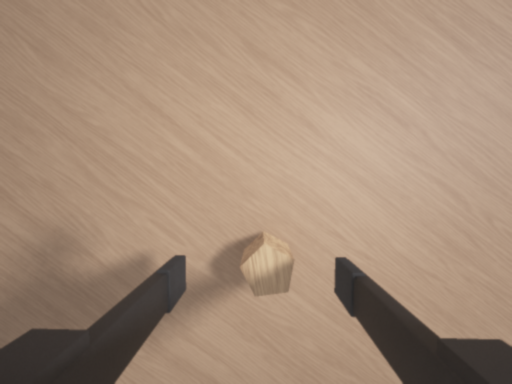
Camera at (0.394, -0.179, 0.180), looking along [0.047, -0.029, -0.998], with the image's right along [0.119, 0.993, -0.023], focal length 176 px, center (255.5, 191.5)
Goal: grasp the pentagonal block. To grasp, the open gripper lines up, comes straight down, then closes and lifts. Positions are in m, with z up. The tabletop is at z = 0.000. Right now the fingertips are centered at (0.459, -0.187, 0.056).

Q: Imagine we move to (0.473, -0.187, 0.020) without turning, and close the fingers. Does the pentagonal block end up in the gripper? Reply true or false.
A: true

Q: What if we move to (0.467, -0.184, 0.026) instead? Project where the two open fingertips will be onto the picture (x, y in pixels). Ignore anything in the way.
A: (205, 263) and (324, 265)

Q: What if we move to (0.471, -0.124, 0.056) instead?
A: (274, 279) and (426, 282)

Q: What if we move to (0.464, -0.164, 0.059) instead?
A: (217, 277) and (370, 280)
